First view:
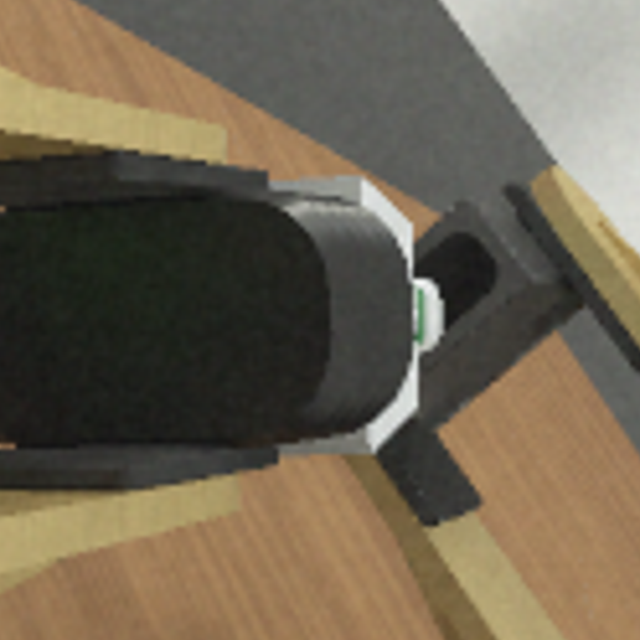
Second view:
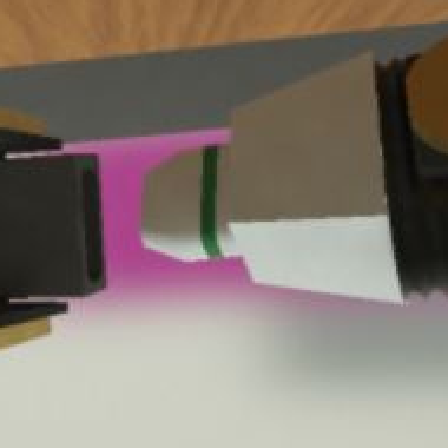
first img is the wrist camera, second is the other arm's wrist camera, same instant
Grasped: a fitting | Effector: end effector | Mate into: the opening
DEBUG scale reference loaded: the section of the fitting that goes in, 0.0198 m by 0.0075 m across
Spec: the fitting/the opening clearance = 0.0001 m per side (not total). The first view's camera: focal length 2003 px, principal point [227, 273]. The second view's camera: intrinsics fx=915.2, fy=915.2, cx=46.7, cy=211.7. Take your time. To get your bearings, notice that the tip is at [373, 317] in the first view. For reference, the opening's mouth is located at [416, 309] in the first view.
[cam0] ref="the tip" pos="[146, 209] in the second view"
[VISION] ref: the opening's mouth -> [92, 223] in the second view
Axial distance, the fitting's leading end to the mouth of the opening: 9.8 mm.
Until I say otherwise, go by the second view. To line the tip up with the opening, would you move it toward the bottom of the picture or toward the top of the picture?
Down

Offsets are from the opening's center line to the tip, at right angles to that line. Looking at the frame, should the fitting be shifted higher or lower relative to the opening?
Lower

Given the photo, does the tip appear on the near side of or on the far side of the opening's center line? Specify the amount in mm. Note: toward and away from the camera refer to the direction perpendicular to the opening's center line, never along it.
Near side, 0.1 mm

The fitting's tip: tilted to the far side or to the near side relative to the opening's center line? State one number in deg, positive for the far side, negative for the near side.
0

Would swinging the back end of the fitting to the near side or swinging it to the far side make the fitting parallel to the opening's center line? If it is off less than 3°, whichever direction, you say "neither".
neither

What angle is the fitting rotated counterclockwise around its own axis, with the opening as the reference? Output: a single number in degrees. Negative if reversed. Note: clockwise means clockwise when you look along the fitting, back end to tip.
-38

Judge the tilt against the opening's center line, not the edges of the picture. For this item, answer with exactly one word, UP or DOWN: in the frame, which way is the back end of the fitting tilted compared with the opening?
UP

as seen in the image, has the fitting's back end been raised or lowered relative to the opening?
it's been raised.

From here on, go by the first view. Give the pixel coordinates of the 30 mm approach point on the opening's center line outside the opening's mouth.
[319, 294]

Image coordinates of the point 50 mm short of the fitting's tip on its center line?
[136, 322]

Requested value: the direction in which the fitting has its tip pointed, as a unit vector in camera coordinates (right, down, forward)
[0.45, 0.01, 0.89]

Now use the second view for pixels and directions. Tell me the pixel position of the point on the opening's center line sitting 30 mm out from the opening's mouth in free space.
[269, 215]

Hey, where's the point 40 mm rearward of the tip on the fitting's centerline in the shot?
[400, 175]

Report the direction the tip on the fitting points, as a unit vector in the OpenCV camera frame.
[-0.91, 0.13, 0.40]

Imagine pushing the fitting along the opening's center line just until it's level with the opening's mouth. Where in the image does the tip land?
[91, 211]

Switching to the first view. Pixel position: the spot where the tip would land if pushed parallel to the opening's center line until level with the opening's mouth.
[402, 321]

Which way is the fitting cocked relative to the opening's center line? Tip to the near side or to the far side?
Near side
